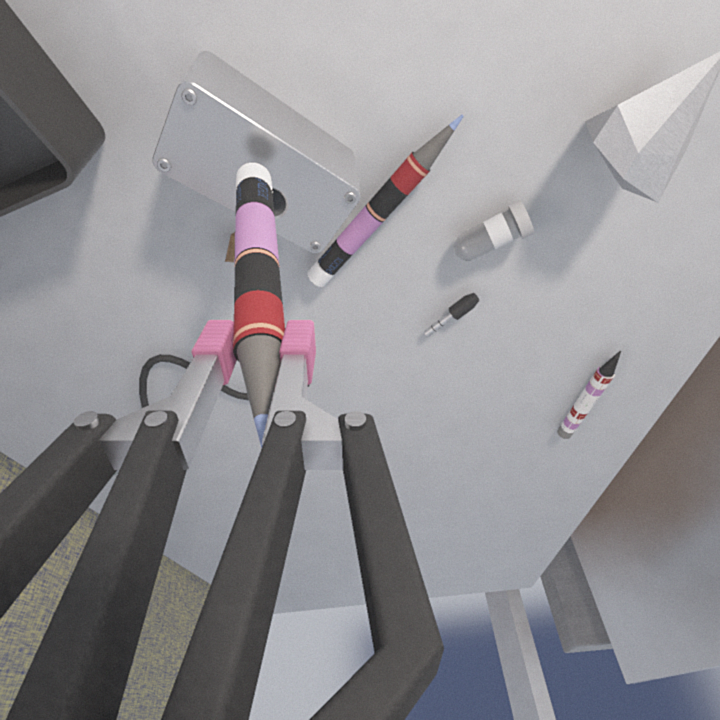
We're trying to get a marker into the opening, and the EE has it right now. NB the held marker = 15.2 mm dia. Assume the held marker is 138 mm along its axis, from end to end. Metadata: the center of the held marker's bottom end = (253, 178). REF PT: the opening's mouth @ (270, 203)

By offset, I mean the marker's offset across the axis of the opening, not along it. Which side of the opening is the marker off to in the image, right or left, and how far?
Left, 9.6 mm
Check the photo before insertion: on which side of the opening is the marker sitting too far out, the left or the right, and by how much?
The left, 9.6 mm
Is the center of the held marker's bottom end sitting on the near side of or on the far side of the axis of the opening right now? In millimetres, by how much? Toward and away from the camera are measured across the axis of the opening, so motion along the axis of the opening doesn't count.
19.3 mm to the near side
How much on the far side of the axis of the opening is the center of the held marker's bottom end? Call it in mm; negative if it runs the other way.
-19.3
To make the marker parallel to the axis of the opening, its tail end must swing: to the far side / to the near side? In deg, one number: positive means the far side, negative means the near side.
2
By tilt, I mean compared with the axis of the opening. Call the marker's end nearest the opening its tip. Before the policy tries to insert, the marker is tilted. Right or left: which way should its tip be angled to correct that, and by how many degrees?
Right, 6 degrees
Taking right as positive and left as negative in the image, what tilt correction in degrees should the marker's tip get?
6°
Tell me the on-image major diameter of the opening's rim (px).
32
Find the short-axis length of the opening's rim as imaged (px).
27
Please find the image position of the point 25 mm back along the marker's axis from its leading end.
(254, 207)
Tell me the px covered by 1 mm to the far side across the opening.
1.8
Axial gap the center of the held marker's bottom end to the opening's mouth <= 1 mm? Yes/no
No
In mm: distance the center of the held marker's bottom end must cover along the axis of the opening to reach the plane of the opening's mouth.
16.4 mm
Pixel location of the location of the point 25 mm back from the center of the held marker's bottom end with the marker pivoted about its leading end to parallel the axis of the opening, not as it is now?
(247, 207)
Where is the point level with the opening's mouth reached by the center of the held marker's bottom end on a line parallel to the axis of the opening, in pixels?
(257, 162)
